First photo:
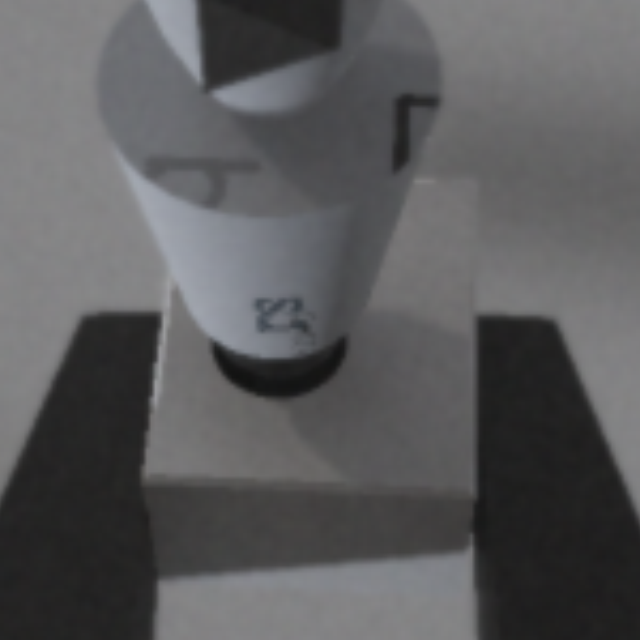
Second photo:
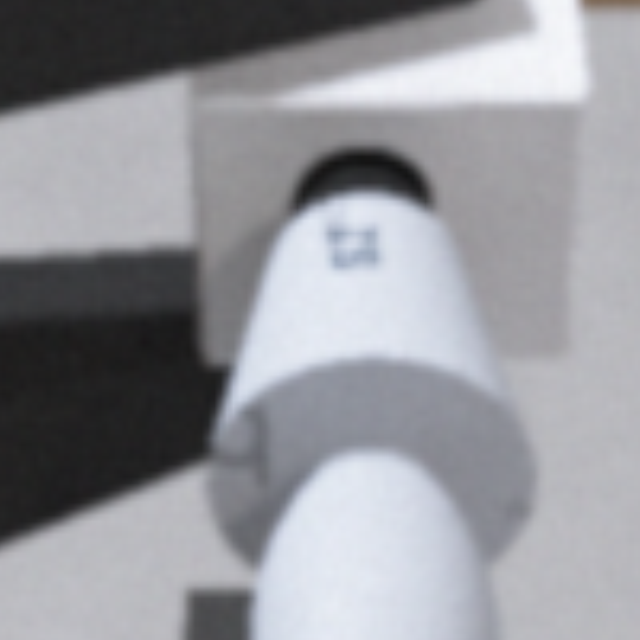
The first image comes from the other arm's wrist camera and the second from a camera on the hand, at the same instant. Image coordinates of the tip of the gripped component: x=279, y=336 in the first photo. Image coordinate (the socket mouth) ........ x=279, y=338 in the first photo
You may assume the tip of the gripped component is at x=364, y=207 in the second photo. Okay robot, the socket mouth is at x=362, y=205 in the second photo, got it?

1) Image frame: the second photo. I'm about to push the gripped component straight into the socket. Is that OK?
Yes. It's lined up and straight, so guide it straight in.
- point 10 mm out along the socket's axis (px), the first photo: x=276, y=257
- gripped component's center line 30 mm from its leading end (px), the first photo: x=268, y=51
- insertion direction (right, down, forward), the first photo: [0.00, 0.59, 0.80]
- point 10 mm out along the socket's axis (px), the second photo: x=364, y=298
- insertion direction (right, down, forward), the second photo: [-0.01, -0.71, 0.70]
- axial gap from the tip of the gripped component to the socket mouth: 0.2 mm
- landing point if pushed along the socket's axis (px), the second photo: x=364, y=206
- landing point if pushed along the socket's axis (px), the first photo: x=279, y=337
